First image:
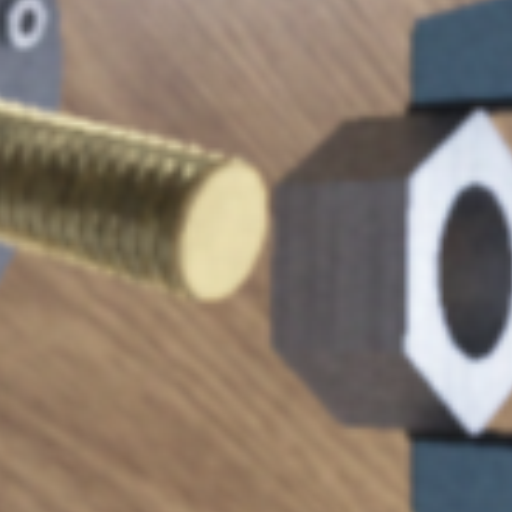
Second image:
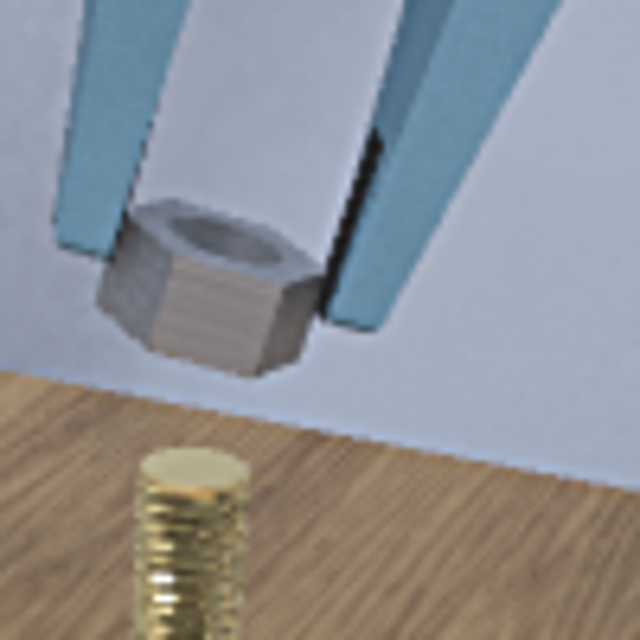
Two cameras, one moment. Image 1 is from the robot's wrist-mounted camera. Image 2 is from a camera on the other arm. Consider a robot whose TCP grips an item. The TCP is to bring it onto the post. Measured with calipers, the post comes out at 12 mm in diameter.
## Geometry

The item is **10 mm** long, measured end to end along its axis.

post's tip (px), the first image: [225, 232]
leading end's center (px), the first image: [340, 272]
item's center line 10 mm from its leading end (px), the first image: [474, 271]
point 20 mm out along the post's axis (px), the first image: [460, 296]
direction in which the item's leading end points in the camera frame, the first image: [-0.70, 0.00, 0.72]
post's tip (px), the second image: [193, 466]
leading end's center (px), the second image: [196, 334]
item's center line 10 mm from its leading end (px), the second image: [225, 242]
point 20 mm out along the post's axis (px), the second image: [203, 278]
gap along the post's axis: 12.8 mm
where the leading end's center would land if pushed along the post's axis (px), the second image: [190, 452]
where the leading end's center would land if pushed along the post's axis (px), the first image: [194, 231]

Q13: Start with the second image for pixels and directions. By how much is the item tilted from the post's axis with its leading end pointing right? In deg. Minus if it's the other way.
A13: -14

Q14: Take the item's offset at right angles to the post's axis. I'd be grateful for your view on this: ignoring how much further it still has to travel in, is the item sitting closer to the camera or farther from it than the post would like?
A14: farther

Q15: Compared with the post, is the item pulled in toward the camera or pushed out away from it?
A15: Pushed out
